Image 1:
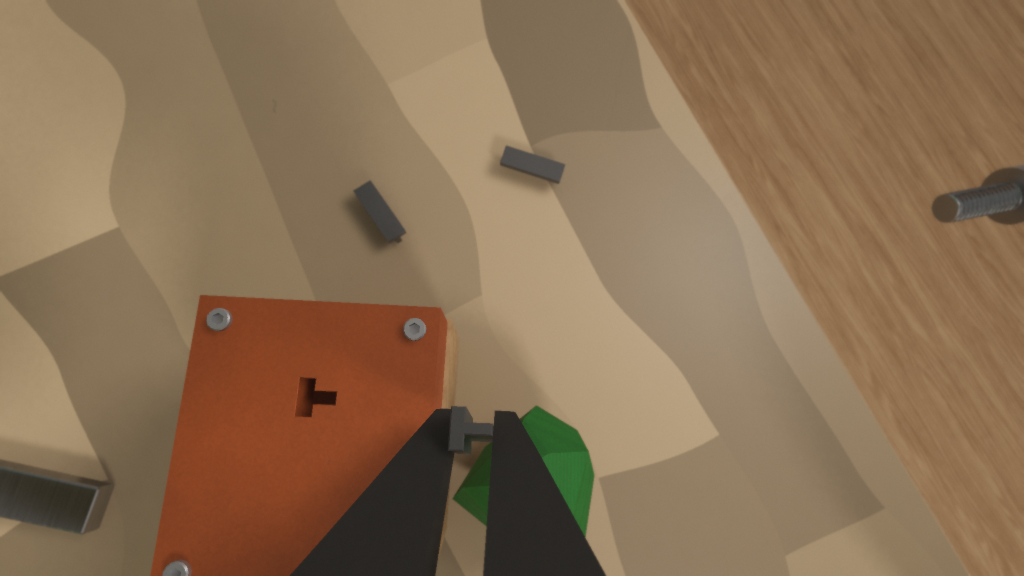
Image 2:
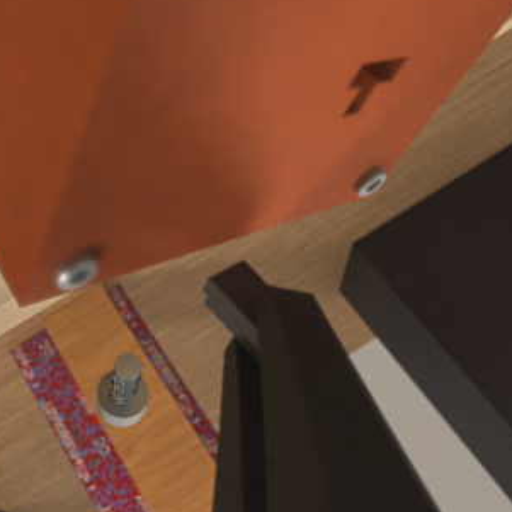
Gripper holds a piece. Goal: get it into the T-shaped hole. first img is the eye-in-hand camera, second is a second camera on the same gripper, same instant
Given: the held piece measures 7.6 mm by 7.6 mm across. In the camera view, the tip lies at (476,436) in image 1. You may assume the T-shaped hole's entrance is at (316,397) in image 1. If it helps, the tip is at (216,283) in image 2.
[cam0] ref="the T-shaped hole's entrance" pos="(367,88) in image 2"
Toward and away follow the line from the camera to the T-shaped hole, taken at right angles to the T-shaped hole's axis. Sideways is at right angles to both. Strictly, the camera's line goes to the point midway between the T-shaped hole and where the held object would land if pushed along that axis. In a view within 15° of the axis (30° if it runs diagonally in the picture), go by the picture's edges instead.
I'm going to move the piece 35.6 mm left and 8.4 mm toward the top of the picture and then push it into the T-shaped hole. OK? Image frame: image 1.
Not yet. Tilt the piece's back end 2.0 degrees right and 7.2 degrees toward the bottom of the picture, pivoting on its tip. Then make that move, and push it straight in.
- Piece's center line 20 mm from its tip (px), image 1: (472,430)
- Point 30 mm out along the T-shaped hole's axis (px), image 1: (258,397)
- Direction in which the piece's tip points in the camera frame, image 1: [-0.02, 0.33, 0.94]
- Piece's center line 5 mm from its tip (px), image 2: (239,308)
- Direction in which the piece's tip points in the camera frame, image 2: [-0.62, -0.67, 0.41]
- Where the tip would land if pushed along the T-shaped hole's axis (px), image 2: (213,280)
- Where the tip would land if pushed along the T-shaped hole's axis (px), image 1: (477,436)

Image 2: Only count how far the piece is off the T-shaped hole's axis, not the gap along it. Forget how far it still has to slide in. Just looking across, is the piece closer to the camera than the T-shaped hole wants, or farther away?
farther away

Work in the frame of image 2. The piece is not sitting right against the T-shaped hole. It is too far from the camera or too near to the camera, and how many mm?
Too far from the camera, by 18.4 mm.

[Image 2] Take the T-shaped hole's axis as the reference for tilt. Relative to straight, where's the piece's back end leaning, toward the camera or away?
It's leaning away from the camera.

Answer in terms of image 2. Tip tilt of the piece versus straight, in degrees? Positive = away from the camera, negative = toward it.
-3.8°
